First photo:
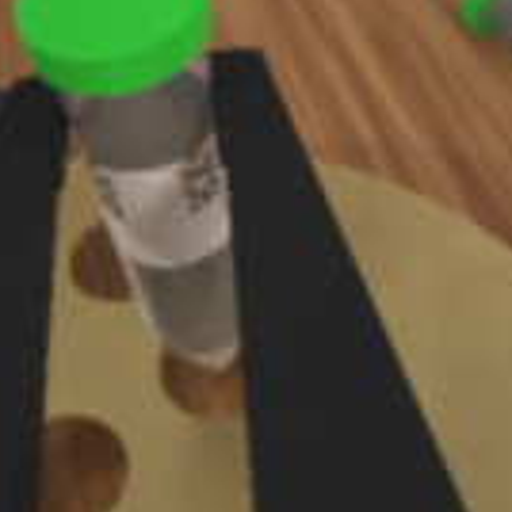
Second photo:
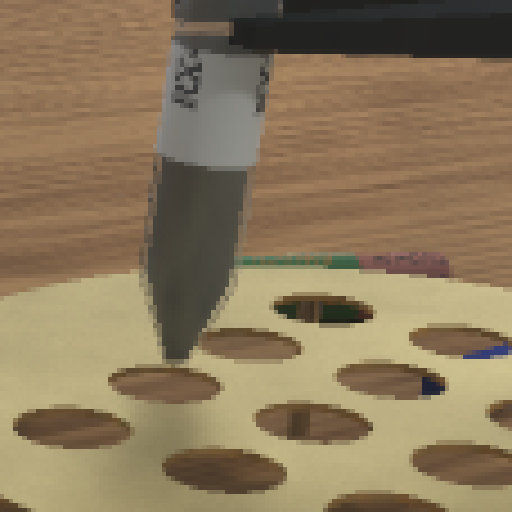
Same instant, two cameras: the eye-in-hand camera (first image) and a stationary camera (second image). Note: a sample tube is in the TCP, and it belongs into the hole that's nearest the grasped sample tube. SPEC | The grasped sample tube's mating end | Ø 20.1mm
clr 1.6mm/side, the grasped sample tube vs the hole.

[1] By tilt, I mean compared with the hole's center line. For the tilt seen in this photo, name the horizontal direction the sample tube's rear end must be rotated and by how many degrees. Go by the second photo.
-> Left, 4.1°
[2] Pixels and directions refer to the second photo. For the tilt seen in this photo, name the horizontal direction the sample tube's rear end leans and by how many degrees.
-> Right, 4.1°
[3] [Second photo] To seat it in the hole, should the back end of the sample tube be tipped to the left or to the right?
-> left
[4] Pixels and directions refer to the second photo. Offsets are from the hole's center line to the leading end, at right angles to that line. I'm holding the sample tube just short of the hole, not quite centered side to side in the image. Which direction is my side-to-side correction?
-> Leftward.
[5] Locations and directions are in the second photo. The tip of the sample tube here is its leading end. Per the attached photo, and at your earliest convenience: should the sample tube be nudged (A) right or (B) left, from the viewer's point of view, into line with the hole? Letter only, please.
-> B
